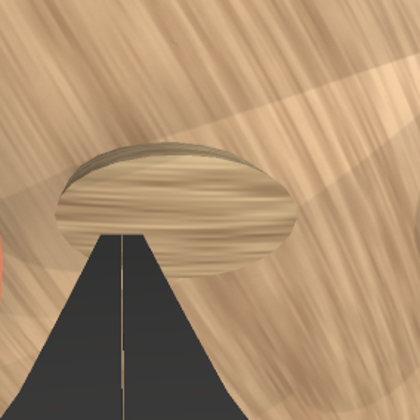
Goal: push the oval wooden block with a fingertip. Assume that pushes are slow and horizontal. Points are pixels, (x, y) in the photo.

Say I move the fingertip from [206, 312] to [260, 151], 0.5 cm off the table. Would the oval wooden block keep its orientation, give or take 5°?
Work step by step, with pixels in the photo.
In the photo, it goes mostly up.
The center of mass is at [175, 207]. Projected to the push's height, it's at [172, 199].
The push's line passes right of the center of mass.
Pushing up, right of the center of mass, turns it counterclockwise.
Answer: No
